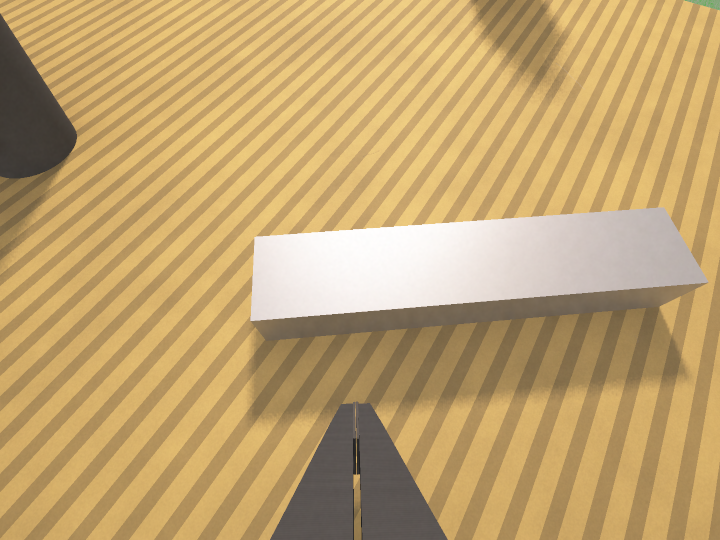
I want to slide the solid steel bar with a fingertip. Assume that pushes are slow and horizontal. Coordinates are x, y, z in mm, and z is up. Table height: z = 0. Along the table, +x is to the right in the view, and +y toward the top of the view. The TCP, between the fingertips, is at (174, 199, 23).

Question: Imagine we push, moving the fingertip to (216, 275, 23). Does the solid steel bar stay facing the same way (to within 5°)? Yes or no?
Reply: No

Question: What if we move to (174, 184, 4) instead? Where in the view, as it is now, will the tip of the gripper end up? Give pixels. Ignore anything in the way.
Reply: (355, 464)
